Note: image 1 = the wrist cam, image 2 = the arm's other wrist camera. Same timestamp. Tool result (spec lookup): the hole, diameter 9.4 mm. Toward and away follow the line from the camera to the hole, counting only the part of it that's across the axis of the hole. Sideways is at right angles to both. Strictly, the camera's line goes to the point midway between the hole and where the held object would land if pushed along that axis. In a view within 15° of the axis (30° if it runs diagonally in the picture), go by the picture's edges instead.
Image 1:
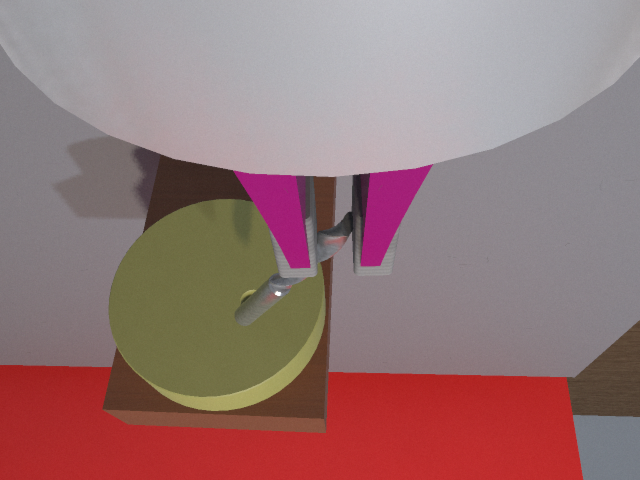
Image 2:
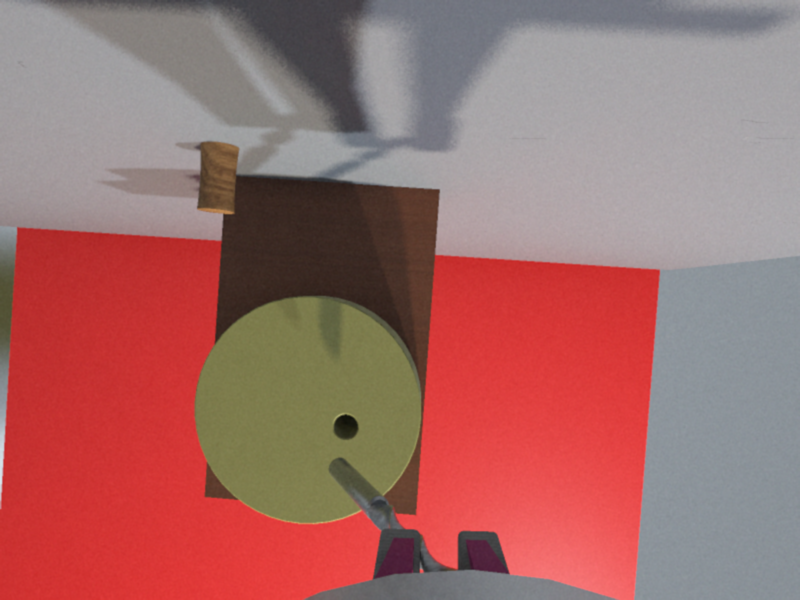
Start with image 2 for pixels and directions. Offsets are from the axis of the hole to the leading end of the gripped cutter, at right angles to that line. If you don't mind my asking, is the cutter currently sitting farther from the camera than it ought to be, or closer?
farther

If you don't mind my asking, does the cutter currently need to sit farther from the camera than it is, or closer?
closer

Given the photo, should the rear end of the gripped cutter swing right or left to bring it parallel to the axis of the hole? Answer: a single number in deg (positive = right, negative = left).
-26

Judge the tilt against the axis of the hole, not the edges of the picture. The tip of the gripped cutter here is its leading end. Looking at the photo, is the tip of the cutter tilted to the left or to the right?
To the left.
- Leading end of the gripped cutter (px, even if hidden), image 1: (243, 316)
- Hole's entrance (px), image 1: (252, 301)
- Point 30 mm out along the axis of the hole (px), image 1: (240, 268)
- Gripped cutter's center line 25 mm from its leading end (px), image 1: (267, 295)
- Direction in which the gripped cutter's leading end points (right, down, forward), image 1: [-0.42, 0.39, 0.82]
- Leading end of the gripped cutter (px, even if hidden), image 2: (338, 467)
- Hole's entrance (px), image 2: (345, 426)
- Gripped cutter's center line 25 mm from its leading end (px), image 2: (363, 493)
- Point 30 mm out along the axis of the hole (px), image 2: (333, 447)
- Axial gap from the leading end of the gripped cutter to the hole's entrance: 13.3 mm
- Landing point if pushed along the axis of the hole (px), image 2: (343, 456)
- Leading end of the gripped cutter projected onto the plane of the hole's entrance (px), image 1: (249, 328)

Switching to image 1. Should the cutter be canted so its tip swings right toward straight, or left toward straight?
Right

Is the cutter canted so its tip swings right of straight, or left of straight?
Left
